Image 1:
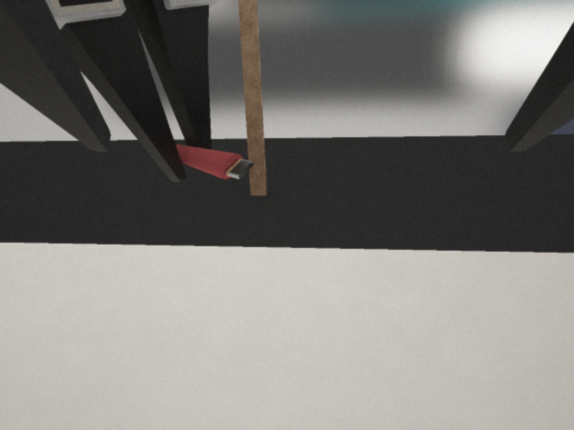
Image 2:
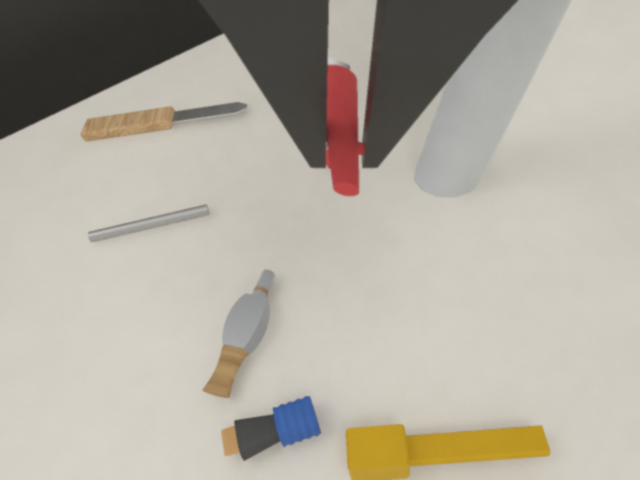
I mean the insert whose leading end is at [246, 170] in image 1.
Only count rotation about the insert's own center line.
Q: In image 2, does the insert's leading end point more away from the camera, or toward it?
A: away

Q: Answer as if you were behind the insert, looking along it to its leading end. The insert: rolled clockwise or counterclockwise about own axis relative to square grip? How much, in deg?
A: 21 deg clockwise

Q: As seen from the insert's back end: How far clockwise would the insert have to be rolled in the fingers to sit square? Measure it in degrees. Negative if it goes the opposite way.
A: -21

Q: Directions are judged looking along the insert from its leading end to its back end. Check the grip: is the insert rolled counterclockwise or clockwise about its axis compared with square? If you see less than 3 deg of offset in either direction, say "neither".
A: counterclockwise
